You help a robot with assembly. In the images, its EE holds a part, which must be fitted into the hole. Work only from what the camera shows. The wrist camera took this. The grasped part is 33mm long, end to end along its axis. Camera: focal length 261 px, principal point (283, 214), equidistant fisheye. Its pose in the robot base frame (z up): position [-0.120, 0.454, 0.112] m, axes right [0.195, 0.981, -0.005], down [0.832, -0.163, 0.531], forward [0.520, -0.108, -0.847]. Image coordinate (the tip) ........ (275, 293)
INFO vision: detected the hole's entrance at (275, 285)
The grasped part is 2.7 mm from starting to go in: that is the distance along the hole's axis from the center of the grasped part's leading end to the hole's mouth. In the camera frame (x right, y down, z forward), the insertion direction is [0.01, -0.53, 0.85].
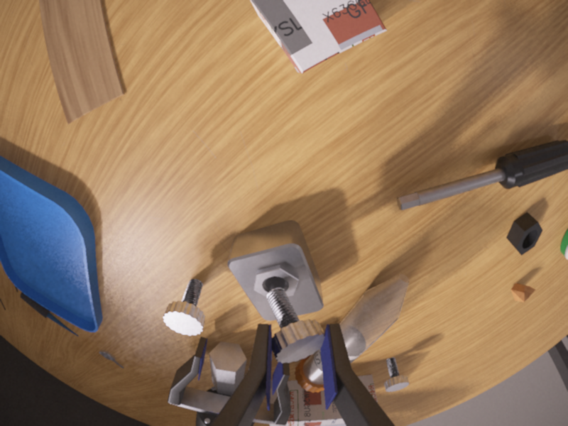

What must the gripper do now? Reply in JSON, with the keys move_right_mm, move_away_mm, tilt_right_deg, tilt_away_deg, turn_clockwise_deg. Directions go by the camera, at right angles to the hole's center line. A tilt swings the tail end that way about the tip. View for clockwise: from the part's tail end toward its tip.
{"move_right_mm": -0.2, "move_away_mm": -3.1, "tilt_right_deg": -22, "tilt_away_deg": -3, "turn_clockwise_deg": 0}

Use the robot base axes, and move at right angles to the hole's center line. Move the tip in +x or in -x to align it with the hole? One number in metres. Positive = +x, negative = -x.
-0.003

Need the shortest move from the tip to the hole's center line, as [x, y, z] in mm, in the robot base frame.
[-3.0, 0.6, 0.0]

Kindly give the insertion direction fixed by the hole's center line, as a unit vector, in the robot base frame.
[0.00, 0.00, -1.00]

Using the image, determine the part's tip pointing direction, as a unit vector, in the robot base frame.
[-0.14, -0.34, -0.93]

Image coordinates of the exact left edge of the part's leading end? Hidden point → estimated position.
(266, 296)

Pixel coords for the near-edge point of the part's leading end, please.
(276, 287)

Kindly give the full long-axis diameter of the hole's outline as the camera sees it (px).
22 px

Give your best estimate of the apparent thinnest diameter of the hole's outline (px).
14 px

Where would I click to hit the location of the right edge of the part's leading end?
(284, 291)

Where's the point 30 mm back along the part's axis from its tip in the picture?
(299, 343)

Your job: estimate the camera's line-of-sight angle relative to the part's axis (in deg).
55°

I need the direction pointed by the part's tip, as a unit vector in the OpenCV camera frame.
[-0.36, -0.55, 0.75]

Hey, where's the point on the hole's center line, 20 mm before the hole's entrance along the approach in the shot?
(274, 318)

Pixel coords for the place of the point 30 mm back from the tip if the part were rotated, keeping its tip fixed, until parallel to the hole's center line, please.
(273, 345)

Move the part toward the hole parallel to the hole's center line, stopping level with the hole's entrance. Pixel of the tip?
(275, 289)
